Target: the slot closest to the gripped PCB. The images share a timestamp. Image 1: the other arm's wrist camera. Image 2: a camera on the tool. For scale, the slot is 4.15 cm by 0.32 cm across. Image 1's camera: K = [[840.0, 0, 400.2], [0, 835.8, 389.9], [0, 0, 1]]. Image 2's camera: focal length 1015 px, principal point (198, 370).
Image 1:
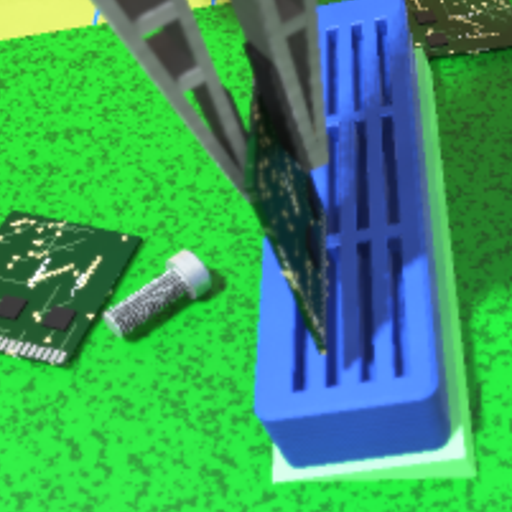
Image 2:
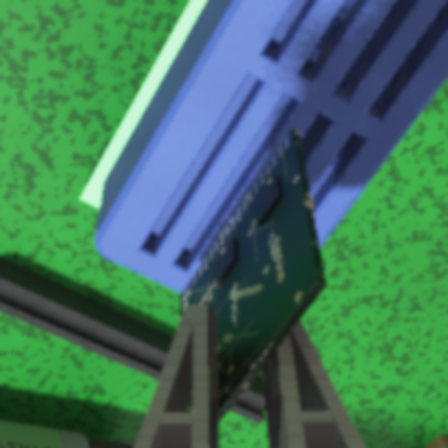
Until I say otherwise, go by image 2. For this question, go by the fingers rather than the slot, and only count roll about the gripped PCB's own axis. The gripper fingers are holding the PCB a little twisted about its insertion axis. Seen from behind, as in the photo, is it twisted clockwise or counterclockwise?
Clockwise

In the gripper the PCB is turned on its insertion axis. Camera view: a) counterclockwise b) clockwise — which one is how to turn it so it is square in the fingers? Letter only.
a
